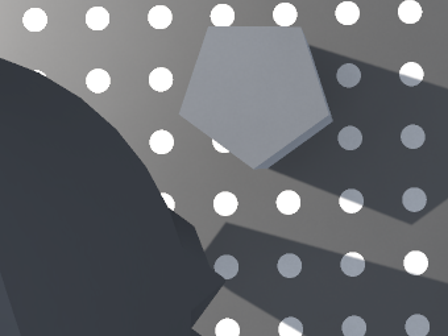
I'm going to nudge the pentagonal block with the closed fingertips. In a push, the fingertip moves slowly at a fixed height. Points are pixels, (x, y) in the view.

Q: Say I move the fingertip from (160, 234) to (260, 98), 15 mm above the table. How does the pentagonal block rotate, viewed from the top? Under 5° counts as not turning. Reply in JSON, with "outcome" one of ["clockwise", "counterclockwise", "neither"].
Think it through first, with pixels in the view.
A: In the view, it goes mostly up.
The center of mass is at (261, 95).
The push's line passes through the center of mass.
Pushing up, through the center of mass, slides it with almost no turn.
Answer: {"outcome": "neither"}
